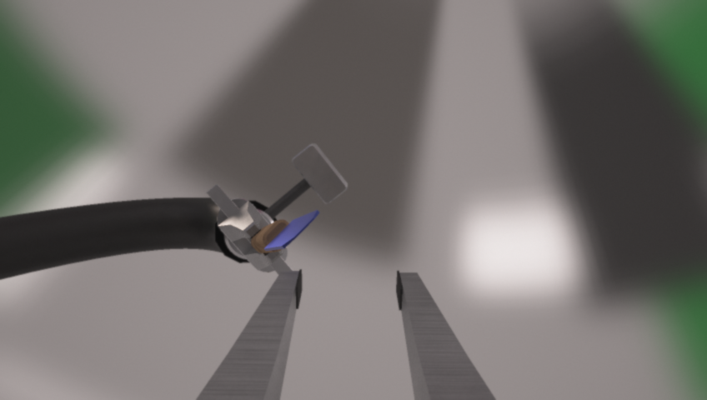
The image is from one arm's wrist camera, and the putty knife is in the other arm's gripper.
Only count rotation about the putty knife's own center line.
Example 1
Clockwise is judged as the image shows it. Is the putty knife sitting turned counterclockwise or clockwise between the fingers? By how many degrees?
4° counterclockwise
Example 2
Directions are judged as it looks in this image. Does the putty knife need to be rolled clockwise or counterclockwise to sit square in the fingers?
clockwise
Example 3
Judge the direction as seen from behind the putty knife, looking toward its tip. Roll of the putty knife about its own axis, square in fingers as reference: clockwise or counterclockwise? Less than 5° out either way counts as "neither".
neither
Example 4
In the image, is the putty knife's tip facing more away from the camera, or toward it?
toward
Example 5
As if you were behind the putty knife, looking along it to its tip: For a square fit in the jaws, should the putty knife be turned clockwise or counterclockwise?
counterclockwise
